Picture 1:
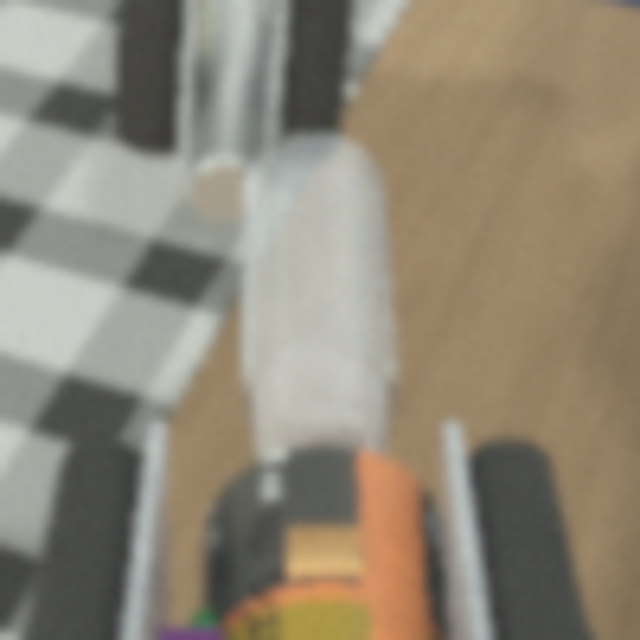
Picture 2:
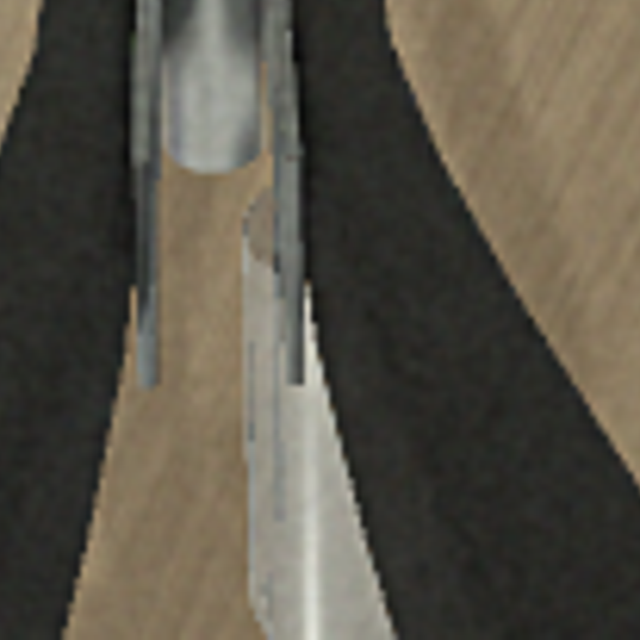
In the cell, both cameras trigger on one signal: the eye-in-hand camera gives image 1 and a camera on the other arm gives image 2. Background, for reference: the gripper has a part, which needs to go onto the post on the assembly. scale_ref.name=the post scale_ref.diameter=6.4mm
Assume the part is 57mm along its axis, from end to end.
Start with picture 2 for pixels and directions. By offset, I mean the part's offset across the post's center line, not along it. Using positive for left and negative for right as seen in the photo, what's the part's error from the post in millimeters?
-7.1 mm
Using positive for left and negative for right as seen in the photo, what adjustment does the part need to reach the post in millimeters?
+7.1 mm
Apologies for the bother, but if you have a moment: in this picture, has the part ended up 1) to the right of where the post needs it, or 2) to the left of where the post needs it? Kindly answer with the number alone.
1
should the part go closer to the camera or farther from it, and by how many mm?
farther from the camera, 2.9 mm
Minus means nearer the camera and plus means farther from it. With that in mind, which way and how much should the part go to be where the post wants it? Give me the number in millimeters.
+2.9 mm
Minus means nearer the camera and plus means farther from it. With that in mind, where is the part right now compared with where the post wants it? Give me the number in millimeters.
-2.9 mm
